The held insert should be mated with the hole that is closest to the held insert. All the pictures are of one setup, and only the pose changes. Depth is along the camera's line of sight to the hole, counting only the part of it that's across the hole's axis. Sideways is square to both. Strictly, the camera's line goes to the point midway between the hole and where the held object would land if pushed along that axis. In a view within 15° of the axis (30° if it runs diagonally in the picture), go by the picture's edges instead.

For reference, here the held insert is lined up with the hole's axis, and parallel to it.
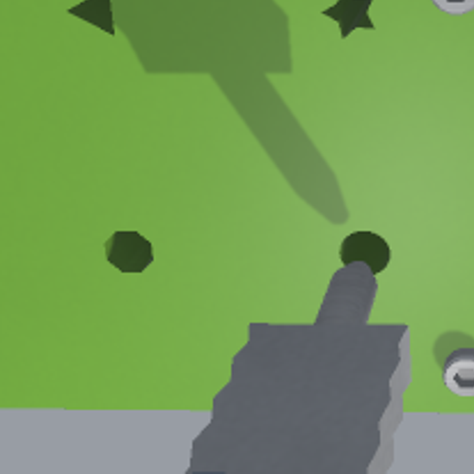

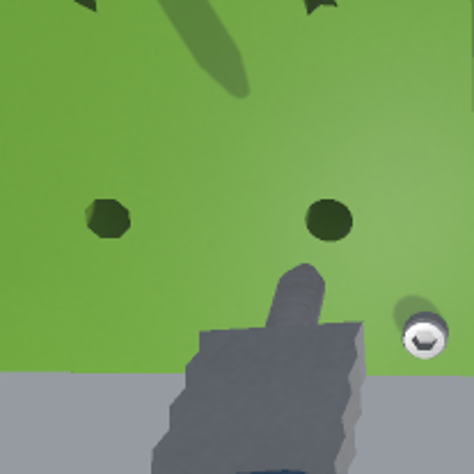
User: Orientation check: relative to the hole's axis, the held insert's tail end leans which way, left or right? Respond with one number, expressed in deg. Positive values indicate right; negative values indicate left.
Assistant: 6
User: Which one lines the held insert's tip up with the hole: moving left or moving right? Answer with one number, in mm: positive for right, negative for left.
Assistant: 0.0
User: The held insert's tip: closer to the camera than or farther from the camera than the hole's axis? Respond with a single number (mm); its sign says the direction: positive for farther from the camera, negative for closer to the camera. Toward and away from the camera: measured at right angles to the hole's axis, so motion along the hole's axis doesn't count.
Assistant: -0.1
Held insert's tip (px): (305, 273)
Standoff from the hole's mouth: 9.2 mm

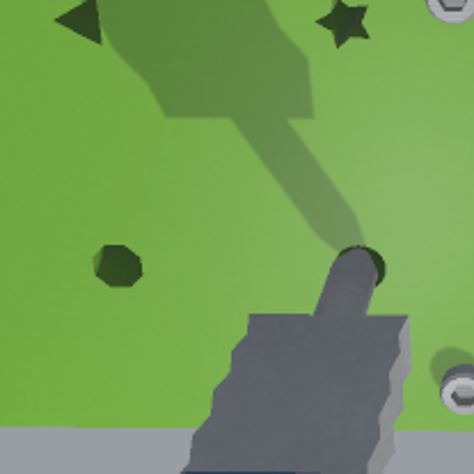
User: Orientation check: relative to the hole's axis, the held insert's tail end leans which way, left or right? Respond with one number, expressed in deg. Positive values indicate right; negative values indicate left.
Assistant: 1
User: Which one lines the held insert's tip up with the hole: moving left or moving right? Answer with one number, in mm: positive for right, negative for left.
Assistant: 0.4
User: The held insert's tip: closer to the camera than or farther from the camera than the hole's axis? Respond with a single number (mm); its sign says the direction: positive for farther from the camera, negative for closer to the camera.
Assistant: -1.2
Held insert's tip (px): (358, 258)
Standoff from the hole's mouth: 0.2 mm

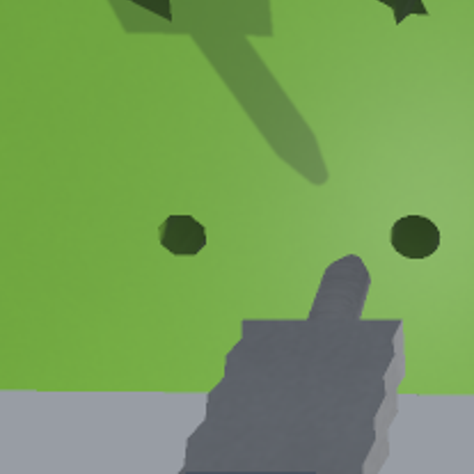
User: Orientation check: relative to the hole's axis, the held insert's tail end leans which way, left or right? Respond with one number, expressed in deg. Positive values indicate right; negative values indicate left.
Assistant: 1
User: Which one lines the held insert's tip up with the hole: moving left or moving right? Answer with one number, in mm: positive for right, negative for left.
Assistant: 5.0
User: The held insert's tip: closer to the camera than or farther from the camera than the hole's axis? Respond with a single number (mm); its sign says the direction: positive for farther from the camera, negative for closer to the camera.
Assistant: 1.6
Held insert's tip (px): (351, 264)
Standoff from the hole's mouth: 4.4 mm

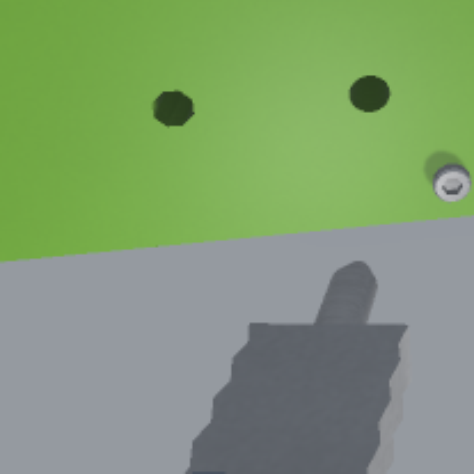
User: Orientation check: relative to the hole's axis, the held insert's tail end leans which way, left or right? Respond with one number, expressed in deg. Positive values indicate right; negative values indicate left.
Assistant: -11
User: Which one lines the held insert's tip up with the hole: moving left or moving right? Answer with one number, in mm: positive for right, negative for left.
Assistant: 0.4
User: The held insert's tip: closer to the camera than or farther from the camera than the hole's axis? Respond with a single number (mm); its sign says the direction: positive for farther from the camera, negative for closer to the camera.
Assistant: 3.3
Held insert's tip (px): (359, 270)
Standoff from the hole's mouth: 30.0 mm

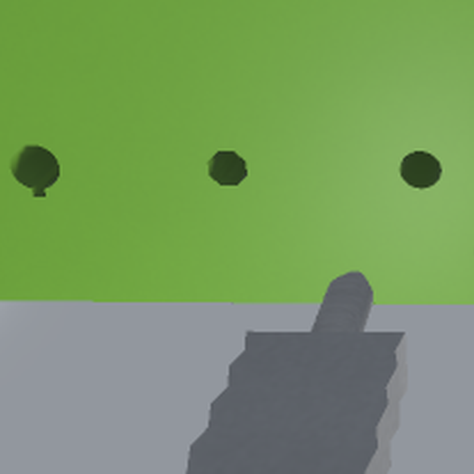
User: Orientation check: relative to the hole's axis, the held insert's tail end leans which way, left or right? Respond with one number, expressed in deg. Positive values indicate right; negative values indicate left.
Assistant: 0
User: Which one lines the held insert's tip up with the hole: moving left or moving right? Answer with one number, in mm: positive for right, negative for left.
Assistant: 3.0
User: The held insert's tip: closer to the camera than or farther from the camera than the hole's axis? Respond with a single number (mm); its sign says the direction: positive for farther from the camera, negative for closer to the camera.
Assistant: -1.0
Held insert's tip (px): (355, 280)
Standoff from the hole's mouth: 23.4 mm

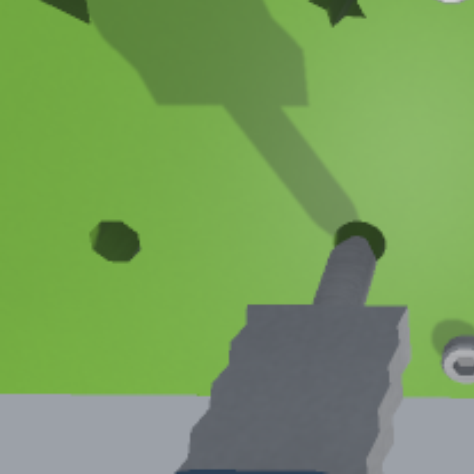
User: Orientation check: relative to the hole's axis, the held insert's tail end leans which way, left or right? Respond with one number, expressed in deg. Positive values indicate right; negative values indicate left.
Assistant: 0
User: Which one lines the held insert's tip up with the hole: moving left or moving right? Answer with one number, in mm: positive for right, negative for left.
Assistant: 0.1
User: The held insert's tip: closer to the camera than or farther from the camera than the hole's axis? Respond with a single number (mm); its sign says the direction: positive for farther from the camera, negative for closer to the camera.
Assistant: 0.2
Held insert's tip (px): (357, 245)
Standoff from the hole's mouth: 0.2 mm

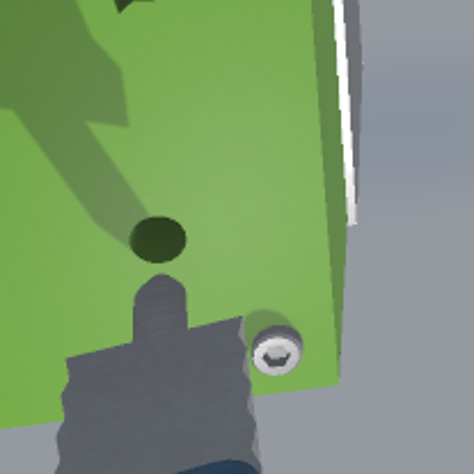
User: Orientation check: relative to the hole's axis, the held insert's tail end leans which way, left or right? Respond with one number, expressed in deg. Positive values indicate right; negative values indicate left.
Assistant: 11
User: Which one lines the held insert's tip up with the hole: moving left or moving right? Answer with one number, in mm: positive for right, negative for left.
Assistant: -1.5
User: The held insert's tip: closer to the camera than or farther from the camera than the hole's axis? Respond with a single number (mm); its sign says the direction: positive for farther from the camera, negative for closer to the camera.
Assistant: 3.0
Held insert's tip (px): (160, 284)
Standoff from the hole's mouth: 1.9 mm
